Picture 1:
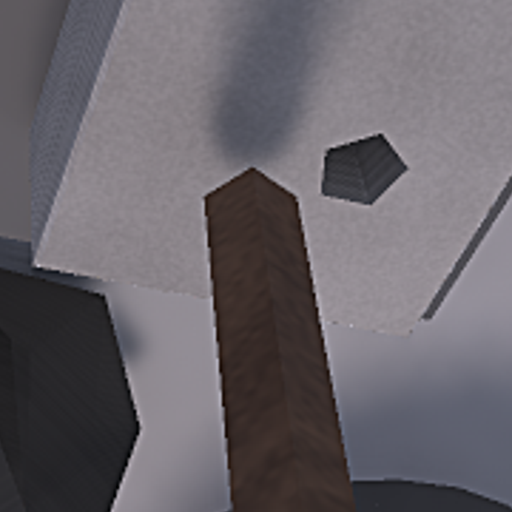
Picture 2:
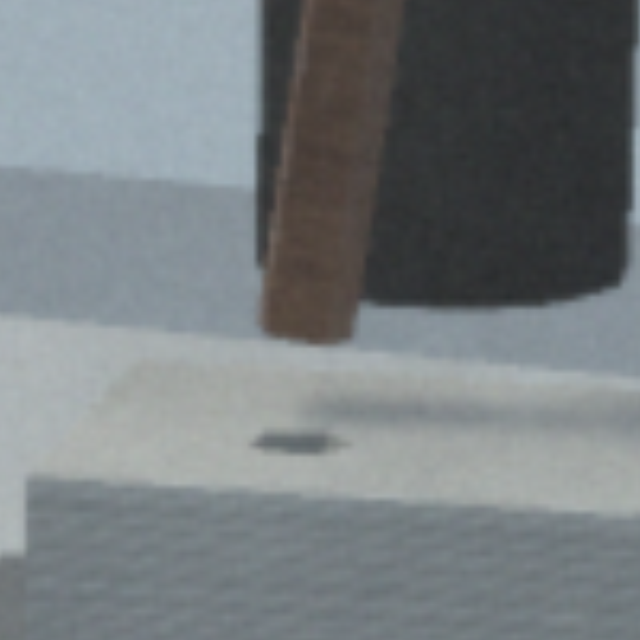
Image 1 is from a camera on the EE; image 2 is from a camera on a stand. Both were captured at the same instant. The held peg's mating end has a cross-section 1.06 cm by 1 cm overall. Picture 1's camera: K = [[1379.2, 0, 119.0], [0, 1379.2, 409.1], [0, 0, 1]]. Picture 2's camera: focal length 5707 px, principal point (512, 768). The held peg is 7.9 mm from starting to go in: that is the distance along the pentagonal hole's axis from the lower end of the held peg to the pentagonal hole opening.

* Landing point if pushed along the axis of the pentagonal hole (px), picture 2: (299, 410)
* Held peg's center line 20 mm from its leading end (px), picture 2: (329, 151)
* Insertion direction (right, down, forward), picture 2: [-0.03, 0.96, 0.29]
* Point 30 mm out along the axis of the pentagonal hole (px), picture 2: (304, 158)
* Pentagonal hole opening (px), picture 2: (299, 442)

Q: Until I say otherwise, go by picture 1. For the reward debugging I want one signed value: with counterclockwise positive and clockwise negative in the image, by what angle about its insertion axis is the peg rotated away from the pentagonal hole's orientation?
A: 17°
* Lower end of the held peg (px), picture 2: (301, 337)
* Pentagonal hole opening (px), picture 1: (361, 170)
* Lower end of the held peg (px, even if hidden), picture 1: (249, 206)

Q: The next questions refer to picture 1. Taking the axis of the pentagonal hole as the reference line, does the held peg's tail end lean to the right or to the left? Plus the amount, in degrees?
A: 1° left
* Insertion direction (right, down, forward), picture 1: [-0.06, -0.74, 0.67]

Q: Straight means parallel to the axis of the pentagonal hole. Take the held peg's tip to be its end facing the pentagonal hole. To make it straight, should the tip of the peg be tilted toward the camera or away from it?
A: The tip should be tilted 8° toward the camera.

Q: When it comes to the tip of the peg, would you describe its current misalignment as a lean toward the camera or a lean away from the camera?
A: Away
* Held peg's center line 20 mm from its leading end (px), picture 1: (262, 308)

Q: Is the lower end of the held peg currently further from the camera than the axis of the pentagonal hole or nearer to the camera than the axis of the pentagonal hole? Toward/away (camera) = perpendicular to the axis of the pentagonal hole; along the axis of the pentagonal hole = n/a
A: Nearer
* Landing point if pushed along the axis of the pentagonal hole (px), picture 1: (241, 163)

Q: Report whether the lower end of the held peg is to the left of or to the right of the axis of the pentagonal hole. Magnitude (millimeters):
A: 13.6 mm left

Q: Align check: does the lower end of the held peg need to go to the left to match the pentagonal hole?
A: No
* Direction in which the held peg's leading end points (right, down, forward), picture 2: [-0.16, 0.96, 0.22]

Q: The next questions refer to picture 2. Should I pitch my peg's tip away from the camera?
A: Yes.

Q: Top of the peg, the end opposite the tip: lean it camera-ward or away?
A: Camera-ward
